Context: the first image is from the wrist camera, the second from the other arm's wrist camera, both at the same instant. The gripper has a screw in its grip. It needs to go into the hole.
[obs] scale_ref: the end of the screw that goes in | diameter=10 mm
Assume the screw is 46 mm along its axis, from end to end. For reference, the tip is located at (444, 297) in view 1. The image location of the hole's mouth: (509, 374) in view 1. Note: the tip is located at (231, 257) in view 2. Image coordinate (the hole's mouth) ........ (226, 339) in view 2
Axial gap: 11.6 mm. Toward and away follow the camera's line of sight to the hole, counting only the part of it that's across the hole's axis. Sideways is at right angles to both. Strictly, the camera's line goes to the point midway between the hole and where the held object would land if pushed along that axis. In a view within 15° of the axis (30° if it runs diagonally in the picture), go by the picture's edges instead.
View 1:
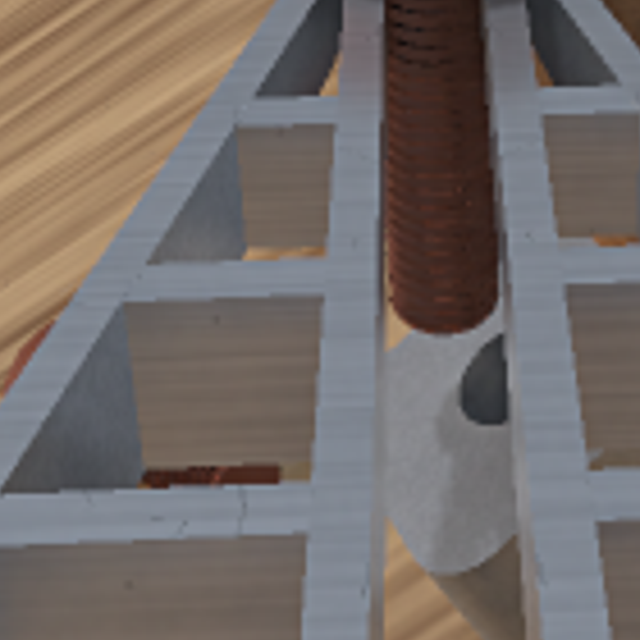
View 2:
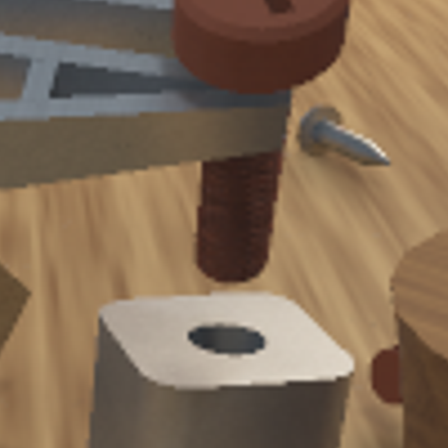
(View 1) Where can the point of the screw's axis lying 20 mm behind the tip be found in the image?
(438, 111)

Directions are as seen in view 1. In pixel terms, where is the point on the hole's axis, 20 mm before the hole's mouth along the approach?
(396, 226)

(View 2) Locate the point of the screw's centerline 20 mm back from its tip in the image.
(243, 148)

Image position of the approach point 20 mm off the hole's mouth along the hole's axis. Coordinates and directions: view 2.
(245, 197)

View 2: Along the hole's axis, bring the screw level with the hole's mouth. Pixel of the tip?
(220, 338)

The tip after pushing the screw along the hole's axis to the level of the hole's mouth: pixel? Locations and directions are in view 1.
(508, 382)

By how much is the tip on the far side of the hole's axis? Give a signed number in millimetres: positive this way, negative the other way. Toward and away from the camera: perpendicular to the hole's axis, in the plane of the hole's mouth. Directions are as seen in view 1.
-0.8

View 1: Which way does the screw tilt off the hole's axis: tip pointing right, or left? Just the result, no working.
left

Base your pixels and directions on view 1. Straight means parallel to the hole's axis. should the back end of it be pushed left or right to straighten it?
left

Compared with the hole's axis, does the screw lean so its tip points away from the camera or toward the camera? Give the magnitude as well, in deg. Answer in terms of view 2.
29 deg away

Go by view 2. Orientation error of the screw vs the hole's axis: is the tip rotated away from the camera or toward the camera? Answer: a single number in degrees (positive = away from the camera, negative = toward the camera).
+29
